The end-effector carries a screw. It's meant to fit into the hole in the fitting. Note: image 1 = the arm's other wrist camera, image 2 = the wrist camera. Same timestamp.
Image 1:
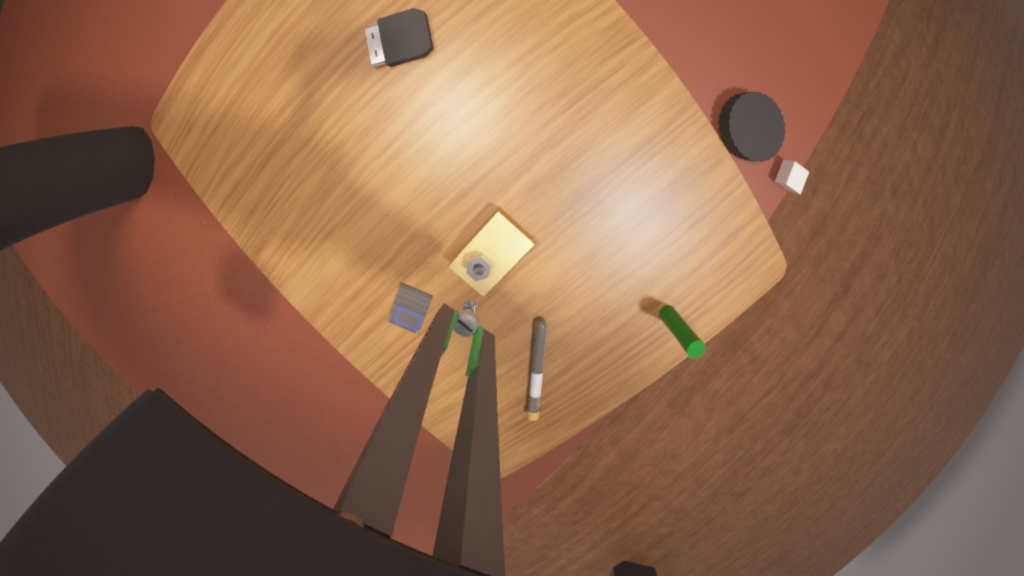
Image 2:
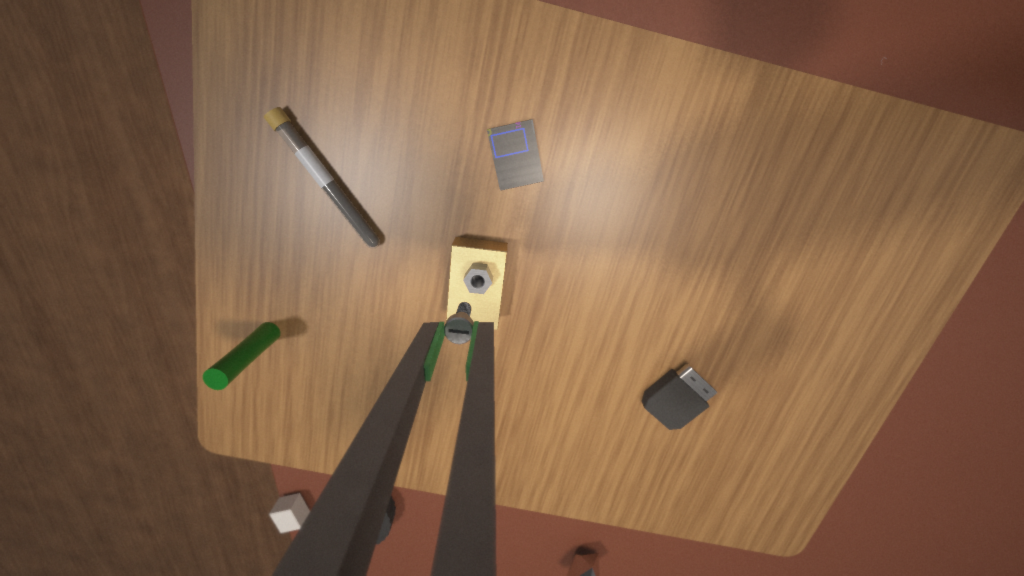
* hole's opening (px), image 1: (478, 269)
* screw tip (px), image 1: (470, 305)
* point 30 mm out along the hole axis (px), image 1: (473, 287)
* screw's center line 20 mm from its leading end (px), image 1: (466, 323)
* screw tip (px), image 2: (464, 307)
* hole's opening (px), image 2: (477, 281)
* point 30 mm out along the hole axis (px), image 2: (472, 304)
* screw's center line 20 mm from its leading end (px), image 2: (459, 328)
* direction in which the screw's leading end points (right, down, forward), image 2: [0.00, -0.35, 0.94]
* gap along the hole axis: 0.0429 m
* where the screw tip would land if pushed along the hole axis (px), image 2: (473, 275)
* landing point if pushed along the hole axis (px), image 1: (477, 276)

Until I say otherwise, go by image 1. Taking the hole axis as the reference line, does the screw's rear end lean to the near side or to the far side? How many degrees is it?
0°

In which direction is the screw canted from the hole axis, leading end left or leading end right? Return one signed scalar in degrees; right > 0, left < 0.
0

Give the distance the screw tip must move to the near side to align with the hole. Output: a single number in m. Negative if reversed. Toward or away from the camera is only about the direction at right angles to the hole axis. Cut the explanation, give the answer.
0.0042

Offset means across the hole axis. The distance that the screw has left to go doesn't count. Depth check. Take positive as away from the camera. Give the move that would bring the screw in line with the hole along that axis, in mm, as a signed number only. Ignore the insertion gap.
-4.2

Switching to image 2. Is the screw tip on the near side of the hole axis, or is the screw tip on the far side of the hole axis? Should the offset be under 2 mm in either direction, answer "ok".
near side

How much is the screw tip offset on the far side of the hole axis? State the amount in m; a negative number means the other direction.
-0.0030
